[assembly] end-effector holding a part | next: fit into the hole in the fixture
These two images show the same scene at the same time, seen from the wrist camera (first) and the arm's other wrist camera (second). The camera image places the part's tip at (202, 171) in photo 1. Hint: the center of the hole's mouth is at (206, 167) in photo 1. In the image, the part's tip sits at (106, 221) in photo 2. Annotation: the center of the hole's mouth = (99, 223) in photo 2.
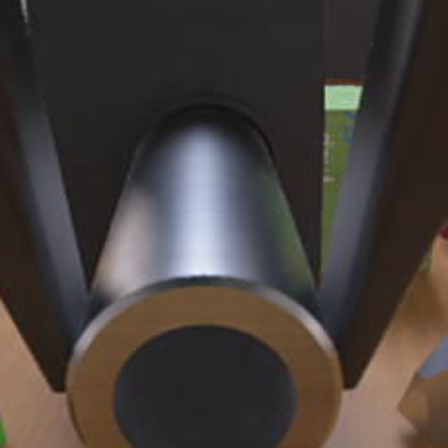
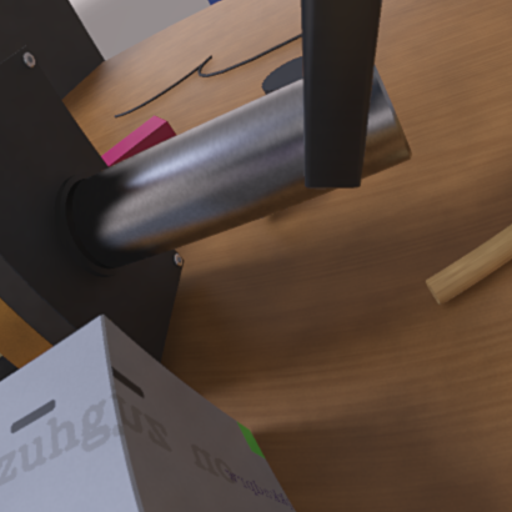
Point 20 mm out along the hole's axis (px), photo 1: (206, 188)
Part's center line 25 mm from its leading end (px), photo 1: (202, 199)
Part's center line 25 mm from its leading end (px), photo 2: (159, 200)
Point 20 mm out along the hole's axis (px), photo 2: (140, 206)
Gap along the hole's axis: 3.9 mm
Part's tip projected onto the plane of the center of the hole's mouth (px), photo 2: (98, 224)
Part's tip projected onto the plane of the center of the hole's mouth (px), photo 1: (202, 167)
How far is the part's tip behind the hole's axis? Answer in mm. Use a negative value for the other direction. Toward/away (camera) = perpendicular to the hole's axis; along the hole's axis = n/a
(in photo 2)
-0.9
